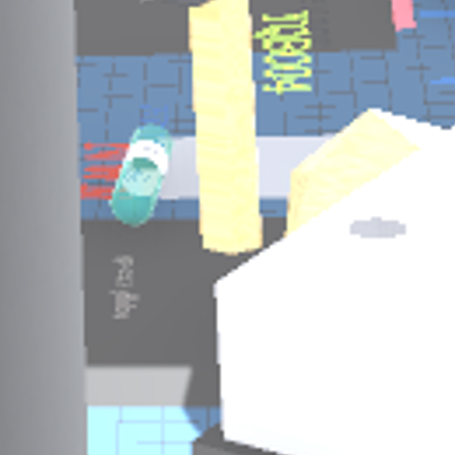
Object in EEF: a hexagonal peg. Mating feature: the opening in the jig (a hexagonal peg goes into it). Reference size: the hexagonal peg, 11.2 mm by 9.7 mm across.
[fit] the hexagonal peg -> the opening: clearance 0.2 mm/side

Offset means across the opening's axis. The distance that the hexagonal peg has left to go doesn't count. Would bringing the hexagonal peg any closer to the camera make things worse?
Yes
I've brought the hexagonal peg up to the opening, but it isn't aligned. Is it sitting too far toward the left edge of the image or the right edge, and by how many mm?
The left edge, 25.0 mm
